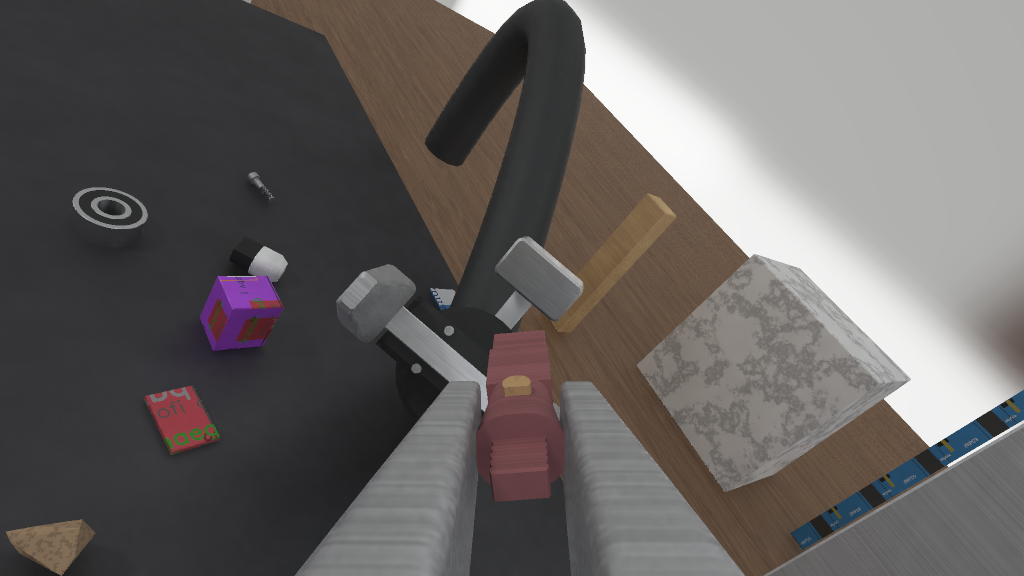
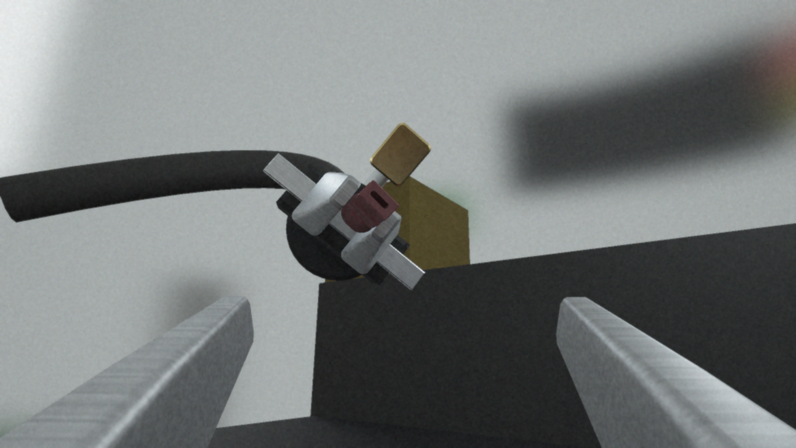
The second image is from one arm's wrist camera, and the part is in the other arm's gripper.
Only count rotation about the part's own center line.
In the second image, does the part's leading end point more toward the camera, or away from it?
toward
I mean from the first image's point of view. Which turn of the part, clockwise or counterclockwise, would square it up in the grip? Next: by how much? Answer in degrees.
5° clockwise
